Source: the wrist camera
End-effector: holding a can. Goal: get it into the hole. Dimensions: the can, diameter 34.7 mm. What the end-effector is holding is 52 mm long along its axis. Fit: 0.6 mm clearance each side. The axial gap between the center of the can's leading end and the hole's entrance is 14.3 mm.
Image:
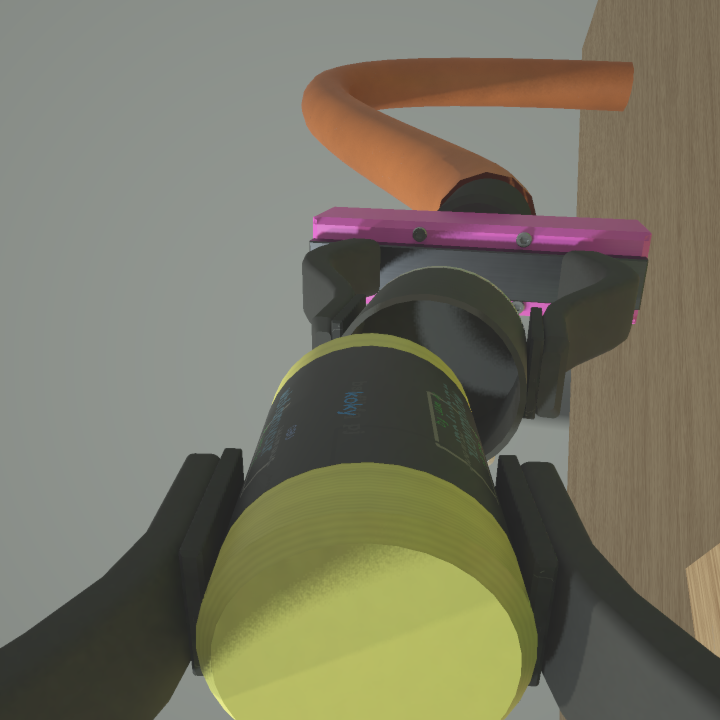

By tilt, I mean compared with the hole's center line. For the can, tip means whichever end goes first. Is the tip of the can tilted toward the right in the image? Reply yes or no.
no

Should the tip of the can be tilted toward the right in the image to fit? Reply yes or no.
yes

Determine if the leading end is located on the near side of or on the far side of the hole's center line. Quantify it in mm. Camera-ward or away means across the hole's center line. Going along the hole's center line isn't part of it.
far side, 3.3 mm

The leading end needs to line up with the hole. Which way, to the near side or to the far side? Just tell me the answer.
near side

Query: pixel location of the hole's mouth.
(424, 389)

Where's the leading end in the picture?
(370, 422)

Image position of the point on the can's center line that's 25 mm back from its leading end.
(368, 506)

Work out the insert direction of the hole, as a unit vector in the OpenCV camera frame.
[0.24, -0.36, 0.90]

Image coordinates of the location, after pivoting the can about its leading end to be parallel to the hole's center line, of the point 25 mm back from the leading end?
(330, 501)
